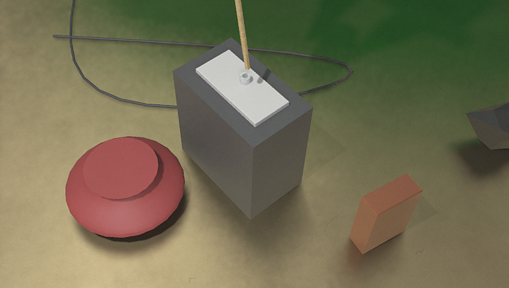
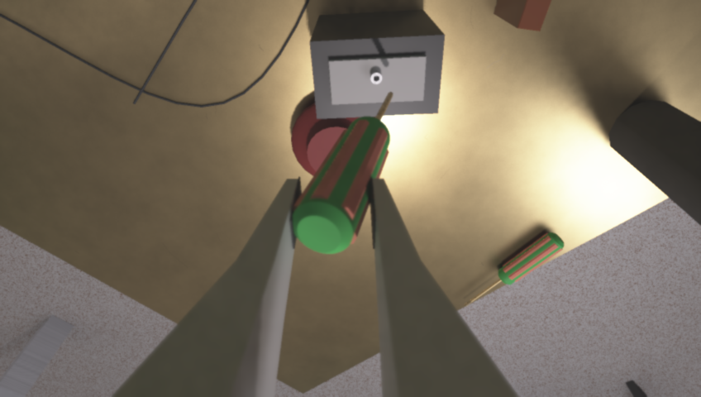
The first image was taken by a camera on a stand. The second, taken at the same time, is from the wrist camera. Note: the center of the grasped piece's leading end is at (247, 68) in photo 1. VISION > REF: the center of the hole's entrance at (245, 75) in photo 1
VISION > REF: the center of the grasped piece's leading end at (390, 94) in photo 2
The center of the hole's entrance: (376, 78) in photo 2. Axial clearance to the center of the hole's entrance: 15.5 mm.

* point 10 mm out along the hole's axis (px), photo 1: (245, 64)
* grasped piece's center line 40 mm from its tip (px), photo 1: (239, 8)
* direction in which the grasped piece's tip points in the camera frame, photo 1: [0.11, 0.74, 0.66]
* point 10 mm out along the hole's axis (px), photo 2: (377, 84)
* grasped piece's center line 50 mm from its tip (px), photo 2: (373, 128)
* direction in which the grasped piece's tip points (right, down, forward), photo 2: [0.26, -0.53, 0.81]
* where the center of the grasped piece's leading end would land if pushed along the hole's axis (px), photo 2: (388, 85)
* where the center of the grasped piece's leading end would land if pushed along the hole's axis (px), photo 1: (247, 86)
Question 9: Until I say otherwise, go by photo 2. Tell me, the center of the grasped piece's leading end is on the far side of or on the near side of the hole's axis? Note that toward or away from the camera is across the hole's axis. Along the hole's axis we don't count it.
far side
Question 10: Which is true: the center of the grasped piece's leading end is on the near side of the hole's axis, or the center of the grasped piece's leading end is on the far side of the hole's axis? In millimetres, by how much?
far side, 5.8 mm
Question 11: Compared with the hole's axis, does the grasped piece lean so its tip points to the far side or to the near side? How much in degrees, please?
far side, 5°
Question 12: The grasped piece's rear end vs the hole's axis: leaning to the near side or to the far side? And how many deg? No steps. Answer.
near side, 5°
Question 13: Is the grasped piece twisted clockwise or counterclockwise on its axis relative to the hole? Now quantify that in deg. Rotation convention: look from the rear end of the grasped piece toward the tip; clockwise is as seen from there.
Can't tell exactly from this view: probably between 13° clockwise and 30° counterclockwise. A closer look or another angle would help.
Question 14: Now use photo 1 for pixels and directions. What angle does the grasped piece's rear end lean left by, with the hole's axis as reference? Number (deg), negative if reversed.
8
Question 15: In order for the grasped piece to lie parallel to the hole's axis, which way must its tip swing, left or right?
left
